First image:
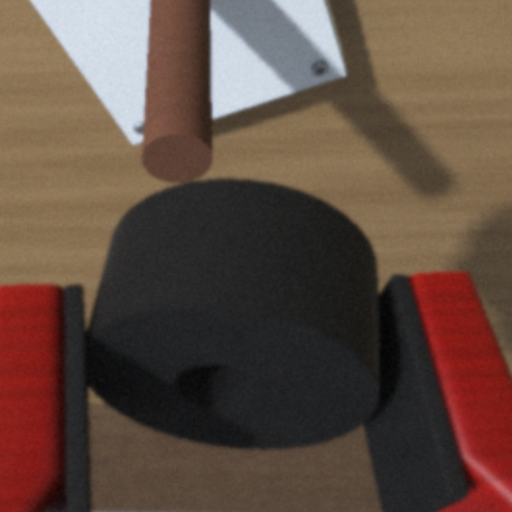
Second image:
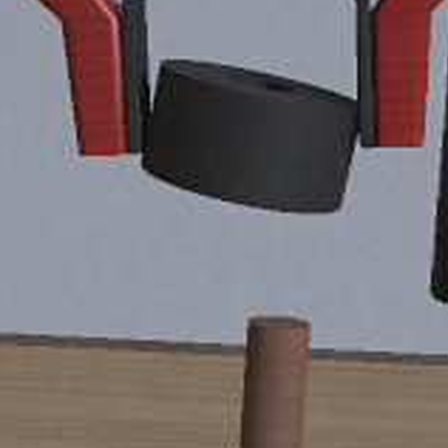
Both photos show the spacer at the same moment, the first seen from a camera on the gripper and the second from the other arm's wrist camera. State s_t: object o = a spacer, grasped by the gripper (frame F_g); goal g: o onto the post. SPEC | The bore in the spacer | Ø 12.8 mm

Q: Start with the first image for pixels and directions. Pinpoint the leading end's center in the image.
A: (238, 271)
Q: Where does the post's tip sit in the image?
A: (177, 159)
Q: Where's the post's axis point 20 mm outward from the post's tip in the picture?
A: (175, 256)
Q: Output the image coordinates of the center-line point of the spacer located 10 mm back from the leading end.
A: (231, 329)
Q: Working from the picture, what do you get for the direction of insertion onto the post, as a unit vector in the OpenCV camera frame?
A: [0.04, -0.87, 0.50]
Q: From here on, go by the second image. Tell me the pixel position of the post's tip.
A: (279, 322)
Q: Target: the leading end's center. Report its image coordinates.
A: (241, 186)
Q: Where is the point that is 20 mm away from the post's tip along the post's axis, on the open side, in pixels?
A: (286, 219)
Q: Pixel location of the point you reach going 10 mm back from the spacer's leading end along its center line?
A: (252, 133)
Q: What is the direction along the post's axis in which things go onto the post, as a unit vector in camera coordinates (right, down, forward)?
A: [-0.08, 0.98, 0.20]
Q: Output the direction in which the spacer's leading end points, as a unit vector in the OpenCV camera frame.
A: [-0.22, 0.95, 0.23]
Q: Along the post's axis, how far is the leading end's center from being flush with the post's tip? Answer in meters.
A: 0.0264 m
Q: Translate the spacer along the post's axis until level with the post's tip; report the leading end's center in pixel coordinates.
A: (232, 326)
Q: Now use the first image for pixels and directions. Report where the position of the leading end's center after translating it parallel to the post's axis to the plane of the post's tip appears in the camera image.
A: (234, 135)
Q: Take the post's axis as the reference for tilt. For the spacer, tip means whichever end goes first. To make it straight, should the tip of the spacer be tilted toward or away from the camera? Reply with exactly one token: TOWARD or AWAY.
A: TOWARD
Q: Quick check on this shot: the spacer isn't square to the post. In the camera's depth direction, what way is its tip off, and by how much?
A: Away from the camera, 3.7°
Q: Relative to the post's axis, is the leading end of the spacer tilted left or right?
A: right
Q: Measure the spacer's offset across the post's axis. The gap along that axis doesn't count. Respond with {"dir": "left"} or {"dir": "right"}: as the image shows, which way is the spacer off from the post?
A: {"dir": "right"}
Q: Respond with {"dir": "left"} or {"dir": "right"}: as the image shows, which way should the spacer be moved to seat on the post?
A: {"dir": "left"}
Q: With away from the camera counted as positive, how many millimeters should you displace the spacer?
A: 5.5 mm
